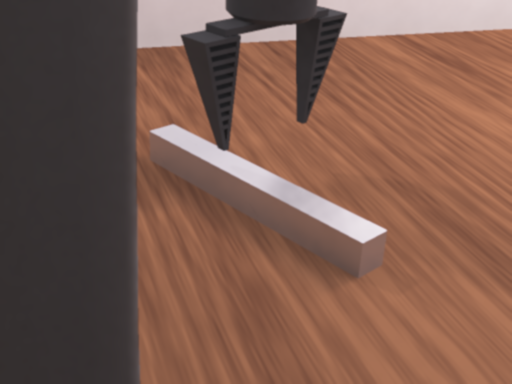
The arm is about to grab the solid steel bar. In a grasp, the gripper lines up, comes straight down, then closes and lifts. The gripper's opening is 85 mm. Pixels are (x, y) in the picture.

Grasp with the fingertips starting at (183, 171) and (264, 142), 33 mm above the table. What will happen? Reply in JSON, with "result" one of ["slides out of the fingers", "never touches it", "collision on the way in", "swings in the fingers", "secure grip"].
{"result": "never touches it"}
